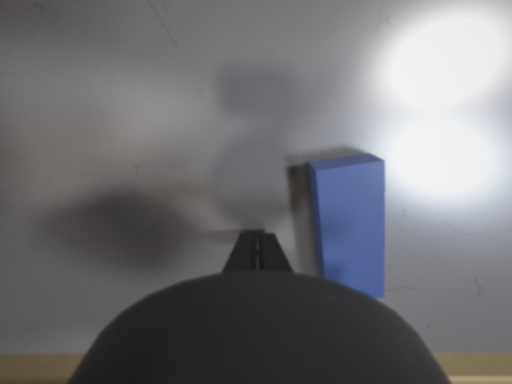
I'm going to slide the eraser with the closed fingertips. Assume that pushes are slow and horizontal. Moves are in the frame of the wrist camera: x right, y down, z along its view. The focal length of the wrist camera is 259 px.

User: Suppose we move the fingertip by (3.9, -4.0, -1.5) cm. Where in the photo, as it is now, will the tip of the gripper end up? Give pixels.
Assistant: (364, 139)

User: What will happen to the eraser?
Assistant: It slides, and turns clockwise by about 35° (seen from above).
